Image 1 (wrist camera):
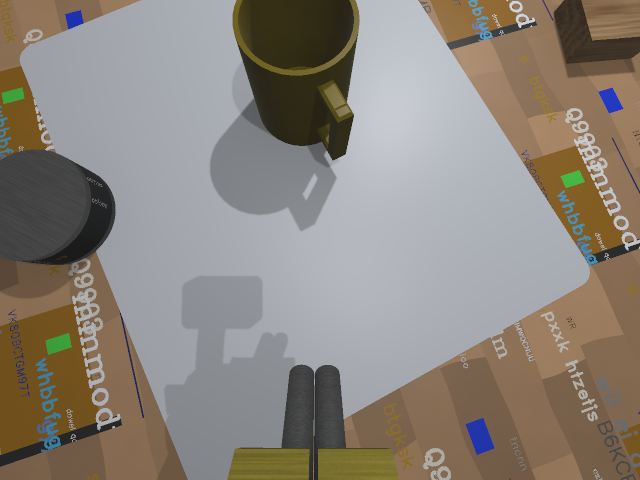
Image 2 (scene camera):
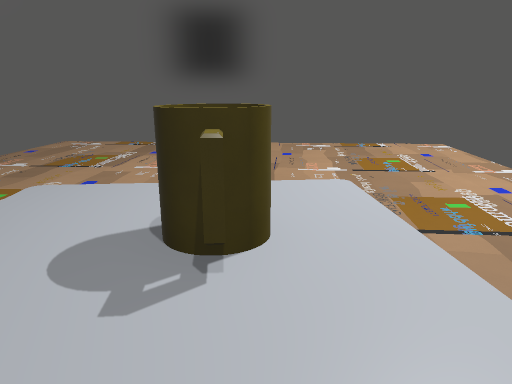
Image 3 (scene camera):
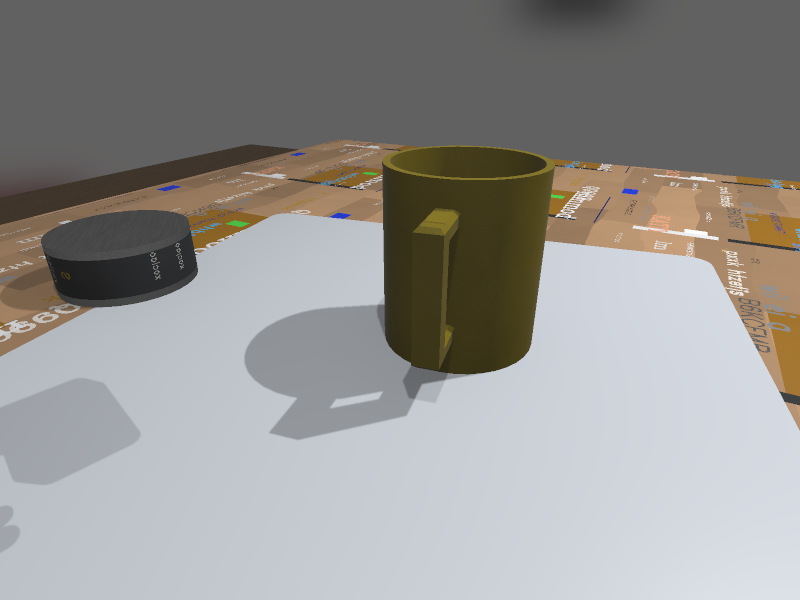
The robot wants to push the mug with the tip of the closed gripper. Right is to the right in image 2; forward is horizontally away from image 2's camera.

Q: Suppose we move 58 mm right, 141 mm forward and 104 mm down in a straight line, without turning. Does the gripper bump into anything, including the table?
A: Yes.
